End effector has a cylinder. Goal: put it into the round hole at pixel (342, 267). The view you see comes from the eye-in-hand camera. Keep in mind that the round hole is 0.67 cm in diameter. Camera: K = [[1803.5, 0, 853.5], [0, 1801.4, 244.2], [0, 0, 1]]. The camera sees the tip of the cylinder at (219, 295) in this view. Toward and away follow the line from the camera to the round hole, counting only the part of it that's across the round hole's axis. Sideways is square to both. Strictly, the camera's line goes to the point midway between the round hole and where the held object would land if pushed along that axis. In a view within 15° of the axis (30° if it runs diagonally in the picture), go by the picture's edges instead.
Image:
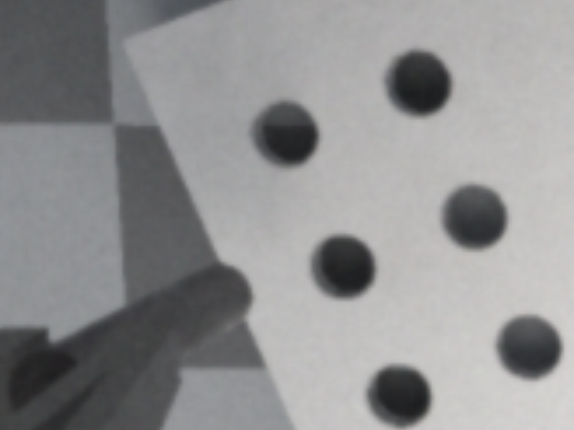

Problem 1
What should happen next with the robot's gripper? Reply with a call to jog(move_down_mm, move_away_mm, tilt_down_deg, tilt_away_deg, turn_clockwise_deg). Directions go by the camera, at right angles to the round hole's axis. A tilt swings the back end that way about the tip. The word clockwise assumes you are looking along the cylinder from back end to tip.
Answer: jog(3.9, -5.7, 0, 0, 0)
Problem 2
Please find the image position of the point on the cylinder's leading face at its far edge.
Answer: (191, 312)
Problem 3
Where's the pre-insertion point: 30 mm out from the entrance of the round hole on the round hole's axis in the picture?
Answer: (247, 329)
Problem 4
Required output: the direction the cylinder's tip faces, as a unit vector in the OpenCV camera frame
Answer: [0.00, -0.17, 0.99]
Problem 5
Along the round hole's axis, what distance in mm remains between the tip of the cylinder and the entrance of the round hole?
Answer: 17 mm
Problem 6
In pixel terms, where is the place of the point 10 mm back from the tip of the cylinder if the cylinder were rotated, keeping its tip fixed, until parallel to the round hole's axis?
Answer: (180, 317)
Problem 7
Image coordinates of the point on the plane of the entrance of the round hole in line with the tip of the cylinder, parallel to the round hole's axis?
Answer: (276, 263)
